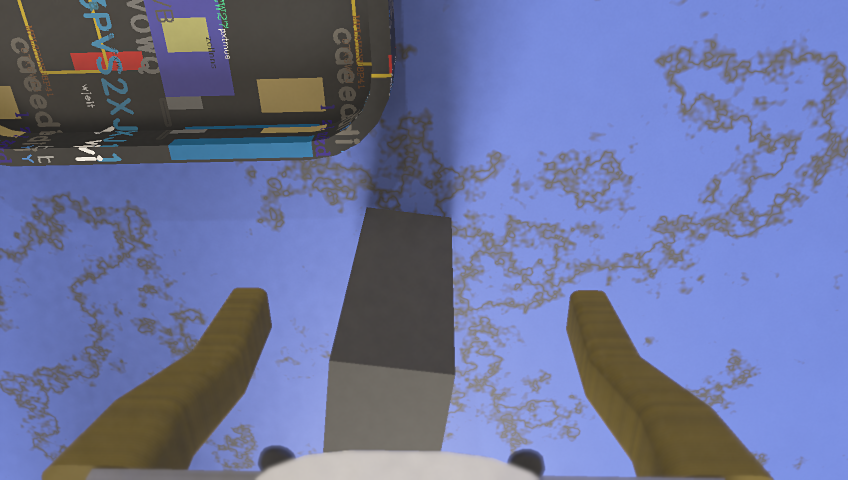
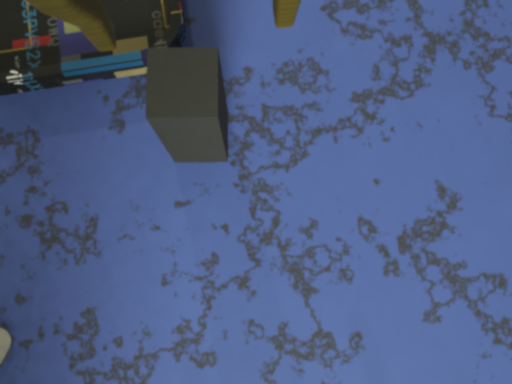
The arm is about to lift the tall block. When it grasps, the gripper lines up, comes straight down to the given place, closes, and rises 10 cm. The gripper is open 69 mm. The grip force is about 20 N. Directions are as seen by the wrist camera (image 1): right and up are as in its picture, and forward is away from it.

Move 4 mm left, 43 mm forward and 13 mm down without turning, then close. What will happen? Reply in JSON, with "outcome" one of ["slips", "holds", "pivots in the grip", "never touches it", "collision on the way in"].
{"outcome": "holds"}
